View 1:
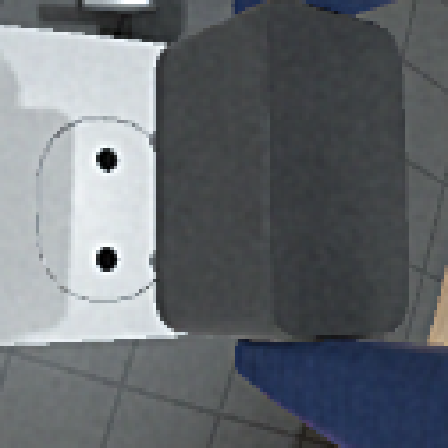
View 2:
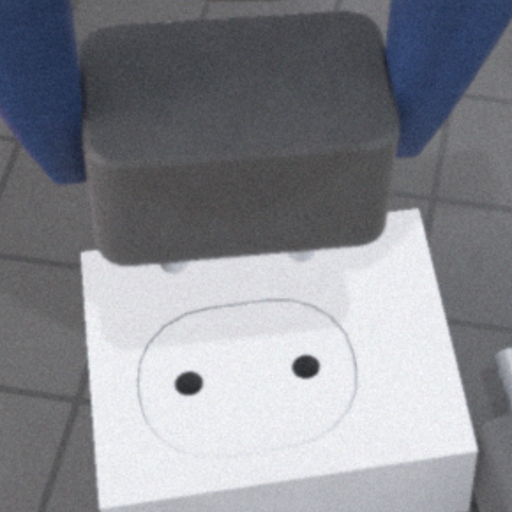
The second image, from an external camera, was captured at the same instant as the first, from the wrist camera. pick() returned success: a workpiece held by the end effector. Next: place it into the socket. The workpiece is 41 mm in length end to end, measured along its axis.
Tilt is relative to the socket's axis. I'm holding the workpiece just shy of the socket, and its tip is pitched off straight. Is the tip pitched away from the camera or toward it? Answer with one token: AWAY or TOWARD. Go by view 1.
TOWARD
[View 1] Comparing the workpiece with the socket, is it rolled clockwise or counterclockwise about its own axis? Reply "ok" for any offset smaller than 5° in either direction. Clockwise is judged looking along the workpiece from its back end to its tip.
ok
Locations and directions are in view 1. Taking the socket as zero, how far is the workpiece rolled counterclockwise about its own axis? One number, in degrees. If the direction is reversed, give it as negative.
-1
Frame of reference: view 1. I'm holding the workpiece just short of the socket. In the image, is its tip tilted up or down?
Down
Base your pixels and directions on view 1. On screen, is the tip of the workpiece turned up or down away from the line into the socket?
down
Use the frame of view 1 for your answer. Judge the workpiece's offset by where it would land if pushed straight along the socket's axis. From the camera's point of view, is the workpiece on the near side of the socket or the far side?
The near side.
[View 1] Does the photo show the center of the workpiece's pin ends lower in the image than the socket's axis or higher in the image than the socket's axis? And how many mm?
1 mm higher
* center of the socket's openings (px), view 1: (107, 209)
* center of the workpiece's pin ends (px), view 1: (159, 200)
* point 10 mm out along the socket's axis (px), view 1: (131, 206)
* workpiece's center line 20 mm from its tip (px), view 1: (236, 187)
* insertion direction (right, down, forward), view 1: [-0.48, -0.05, 0.88]
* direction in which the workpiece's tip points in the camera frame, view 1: [-0.52, 0.00, 0.86]
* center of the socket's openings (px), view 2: (247, 375)
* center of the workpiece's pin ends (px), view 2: (237, 257)
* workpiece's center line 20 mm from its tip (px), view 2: (237, 178)
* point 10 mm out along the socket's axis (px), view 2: (245, 341)
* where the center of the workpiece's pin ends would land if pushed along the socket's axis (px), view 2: (245, 355)
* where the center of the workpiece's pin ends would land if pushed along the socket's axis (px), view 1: (88, 208)
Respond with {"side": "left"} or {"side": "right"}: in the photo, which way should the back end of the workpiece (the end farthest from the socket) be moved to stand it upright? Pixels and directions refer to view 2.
{"side": "left"}
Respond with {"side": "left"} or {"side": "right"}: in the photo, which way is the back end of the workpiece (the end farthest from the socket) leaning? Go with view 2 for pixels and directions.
{"side": "right"}
